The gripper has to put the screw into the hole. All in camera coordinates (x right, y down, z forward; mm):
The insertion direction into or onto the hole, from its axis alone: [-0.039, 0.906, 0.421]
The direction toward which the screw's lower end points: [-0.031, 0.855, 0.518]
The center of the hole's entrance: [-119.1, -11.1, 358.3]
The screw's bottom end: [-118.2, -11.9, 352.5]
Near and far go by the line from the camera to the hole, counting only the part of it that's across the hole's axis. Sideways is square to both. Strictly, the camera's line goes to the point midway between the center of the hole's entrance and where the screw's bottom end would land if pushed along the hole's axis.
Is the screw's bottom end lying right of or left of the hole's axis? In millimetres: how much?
Left, 0.8 mm

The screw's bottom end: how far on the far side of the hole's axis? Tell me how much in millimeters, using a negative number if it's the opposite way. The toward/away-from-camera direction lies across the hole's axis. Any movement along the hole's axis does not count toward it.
-4.9

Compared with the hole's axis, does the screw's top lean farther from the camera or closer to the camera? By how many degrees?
Closer, 6°
